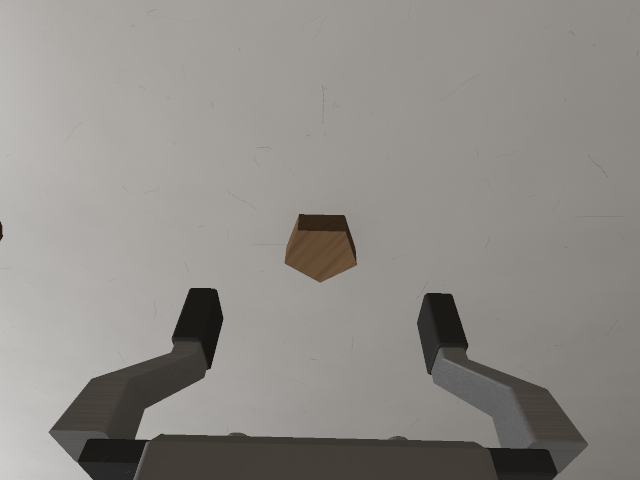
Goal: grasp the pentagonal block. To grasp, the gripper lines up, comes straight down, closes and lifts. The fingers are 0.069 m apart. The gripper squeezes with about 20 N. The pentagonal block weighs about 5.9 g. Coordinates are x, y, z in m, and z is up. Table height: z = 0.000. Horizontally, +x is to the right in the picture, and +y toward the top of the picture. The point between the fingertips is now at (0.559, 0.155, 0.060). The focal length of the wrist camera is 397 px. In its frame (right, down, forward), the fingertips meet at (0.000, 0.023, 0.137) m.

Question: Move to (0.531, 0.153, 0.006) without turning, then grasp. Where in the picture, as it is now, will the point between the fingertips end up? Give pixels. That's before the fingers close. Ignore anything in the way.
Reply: (261, 217)

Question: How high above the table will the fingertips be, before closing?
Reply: 0.006 m

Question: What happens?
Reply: A finger hits the pentagonal block on the way in.

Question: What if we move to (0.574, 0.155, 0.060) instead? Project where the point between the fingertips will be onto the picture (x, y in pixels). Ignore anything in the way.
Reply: (362, 307)

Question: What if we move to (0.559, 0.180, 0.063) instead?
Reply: (320, 257)

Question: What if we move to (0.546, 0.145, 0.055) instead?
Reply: (285, 314)

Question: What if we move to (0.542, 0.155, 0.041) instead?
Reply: (275, 268)

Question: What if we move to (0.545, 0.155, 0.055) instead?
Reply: (280, 296)

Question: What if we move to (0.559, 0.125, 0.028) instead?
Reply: (321, 295)
